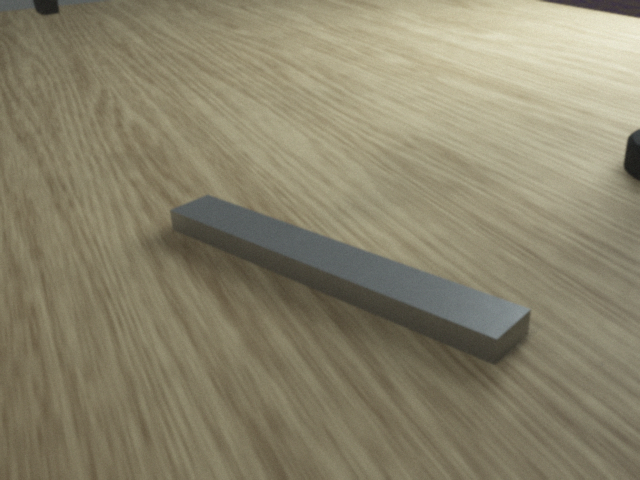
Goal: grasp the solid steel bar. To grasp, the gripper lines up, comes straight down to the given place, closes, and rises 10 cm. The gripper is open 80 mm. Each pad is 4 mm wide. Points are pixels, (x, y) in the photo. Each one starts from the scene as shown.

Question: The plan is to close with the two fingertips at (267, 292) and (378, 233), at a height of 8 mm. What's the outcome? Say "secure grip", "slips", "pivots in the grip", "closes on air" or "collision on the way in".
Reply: secure grip

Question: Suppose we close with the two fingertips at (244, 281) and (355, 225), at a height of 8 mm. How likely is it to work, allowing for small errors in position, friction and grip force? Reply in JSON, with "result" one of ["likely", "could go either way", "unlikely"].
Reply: {"result": "likely"}

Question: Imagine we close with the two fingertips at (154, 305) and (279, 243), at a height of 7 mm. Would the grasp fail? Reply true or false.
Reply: true

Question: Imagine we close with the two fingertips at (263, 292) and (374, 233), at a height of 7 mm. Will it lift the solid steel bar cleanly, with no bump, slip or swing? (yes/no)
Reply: yes

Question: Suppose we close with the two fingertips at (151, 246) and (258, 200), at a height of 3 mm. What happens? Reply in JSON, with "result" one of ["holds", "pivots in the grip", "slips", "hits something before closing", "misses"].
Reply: {"result": "pivots in the grip"}

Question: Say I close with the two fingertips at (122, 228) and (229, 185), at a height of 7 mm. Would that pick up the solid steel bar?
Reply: No.
